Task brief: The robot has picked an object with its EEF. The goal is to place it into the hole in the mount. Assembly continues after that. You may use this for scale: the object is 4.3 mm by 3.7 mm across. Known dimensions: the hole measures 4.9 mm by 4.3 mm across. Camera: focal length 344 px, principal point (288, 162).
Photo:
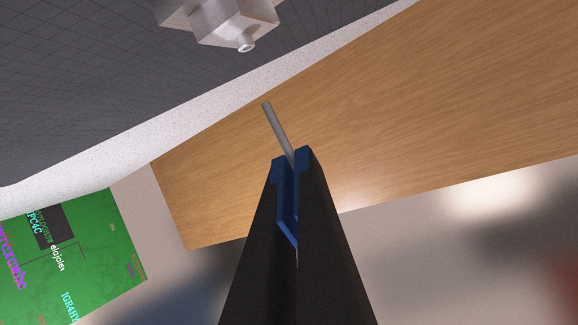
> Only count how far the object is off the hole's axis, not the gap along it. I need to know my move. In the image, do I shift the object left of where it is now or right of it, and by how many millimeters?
Right of it, 2.0 mm
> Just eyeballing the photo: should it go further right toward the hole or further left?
It should go further right.
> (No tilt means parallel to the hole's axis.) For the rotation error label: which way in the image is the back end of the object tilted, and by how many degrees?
Right, 4°
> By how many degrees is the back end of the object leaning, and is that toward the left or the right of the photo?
4°, toward the right.
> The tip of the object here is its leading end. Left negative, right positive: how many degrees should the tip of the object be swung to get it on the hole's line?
4°
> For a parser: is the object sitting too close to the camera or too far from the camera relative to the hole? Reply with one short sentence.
It is too close to the camera.
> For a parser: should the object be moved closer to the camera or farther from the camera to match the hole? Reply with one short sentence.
It should be moved farther from the camera.
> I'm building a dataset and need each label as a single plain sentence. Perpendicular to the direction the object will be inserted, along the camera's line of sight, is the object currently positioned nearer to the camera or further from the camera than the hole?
It is positioned nearer to the camera.
